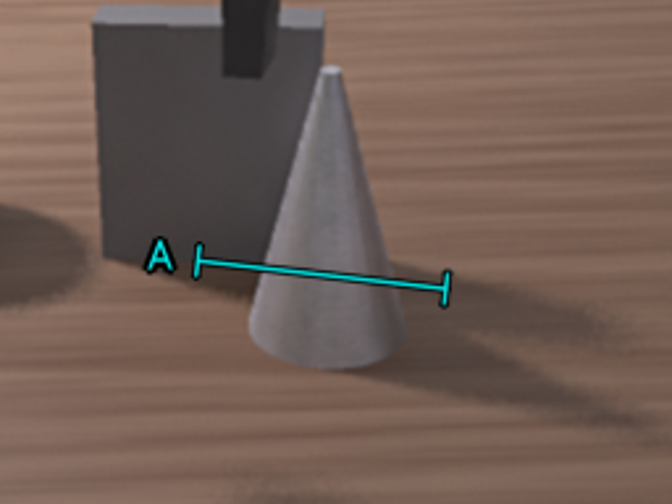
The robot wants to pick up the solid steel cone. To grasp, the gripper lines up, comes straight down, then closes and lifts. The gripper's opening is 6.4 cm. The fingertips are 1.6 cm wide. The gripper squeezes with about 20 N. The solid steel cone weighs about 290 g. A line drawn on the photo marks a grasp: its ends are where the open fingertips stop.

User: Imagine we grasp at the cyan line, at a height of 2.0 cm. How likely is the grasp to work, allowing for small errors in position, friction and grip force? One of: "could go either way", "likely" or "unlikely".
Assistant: likely
